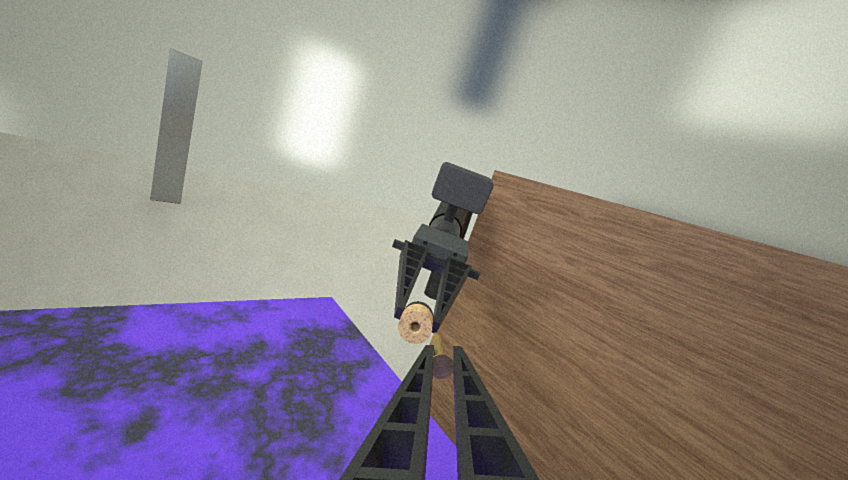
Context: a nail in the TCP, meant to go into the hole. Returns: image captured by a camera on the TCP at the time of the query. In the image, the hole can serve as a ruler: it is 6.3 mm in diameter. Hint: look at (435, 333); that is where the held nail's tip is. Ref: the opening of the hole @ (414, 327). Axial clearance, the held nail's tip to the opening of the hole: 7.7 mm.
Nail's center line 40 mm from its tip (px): (441, 365)
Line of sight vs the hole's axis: 22°
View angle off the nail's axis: 22°
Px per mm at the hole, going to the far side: 1.5
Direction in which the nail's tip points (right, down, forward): [-0.04, -0.09, 1.00]
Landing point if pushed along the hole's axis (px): (435, 328)
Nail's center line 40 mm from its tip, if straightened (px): (432, 365)
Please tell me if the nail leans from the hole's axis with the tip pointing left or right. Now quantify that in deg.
Left, 6°
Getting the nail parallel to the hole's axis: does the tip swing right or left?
Right
